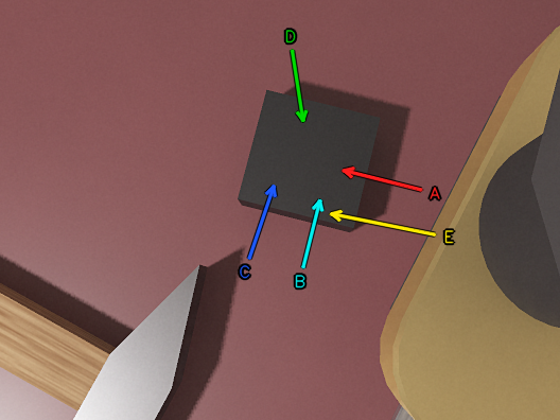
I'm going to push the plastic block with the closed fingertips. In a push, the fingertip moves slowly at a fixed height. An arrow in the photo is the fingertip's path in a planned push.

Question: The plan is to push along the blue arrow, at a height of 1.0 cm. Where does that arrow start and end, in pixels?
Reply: From (249, 257) to (273, 186)

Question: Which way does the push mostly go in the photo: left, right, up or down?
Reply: up

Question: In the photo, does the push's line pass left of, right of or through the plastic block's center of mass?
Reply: Left of it

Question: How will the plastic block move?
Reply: It slides, and turns clockwise by about 20° (seen from above).
